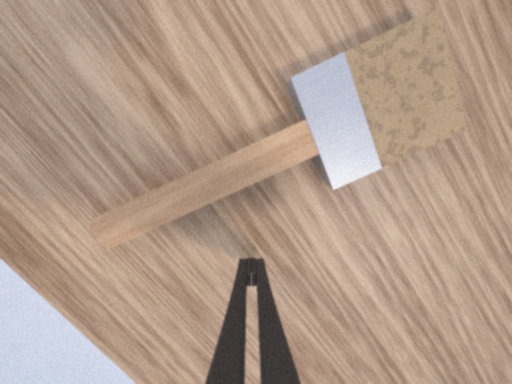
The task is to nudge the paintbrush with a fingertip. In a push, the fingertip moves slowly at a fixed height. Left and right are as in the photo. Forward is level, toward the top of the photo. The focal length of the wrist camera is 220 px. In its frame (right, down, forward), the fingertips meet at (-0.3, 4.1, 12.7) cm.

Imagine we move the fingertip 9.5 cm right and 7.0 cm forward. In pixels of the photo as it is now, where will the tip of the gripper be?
(434, 139)

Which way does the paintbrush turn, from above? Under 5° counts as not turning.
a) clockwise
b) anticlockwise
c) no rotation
c
